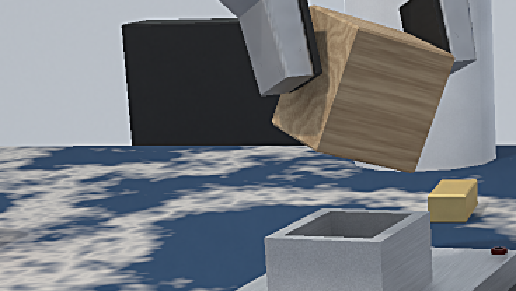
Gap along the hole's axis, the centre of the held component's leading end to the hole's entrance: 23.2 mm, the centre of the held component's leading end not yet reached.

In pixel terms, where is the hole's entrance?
(349, 224)

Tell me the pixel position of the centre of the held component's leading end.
(342, 149)

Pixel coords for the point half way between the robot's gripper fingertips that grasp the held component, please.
(370, 77)

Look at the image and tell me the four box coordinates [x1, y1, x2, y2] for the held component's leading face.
[274, 125, 410, 173]

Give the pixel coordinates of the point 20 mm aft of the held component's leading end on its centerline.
(364, 85)

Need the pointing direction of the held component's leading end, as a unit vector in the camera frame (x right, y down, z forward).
[-0.34, 0.91, 0.25]

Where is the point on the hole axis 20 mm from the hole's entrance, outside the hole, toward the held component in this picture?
(346, 158)

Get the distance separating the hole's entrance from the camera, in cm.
45.2 cm

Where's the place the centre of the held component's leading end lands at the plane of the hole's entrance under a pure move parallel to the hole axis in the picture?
(346, 226)

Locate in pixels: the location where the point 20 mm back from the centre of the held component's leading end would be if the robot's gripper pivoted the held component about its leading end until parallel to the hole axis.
(339, 81)

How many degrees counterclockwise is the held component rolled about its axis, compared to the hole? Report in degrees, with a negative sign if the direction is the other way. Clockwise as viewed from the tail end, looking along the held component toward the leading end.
-36

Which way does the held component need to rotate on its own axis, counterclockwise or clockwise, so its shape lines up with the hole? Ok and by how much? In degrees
36° counterclockwise

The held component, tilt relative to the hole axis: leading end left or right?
Left

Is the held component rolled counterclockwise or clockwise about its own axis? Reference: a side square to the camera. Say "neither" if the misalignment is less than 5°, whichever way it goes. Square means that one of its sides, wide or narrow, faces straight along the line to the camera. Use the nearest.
Counterclockwise

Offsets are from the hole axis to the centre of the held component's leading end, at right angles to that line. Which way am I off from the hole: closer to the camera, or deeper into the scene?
Closer to the camera.

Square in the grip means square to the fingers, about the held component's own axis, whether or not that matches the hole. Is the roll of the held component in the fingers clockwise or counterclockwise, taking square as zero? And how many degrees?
3° counterclockwise
